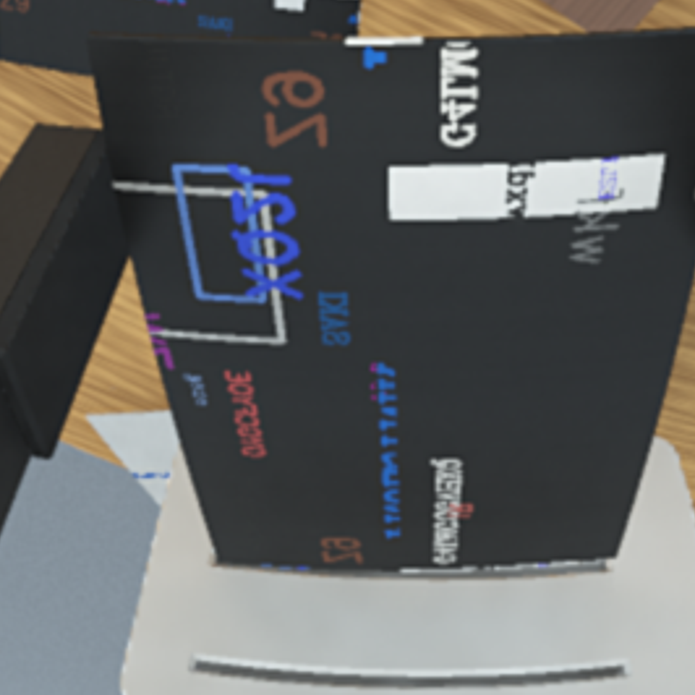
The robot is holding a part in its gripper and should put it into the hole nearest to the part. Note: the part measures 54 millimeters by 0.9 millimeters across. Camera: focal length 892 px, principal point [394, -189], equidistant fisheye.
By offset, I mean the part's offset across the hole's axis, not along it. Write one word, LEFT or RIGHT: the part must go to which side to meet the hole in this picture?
LEFT
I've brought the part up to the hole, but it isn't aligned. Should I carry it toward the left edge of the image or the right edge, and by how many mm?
The left edge, 0.7 mm
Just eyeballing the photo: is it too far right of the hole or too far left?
It's too far right.
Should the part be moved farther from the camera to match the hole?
Yes
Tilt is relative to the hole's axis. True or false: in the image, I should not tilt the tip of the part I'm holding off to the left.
False
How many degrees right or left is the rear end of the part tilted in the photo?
3.0° left.
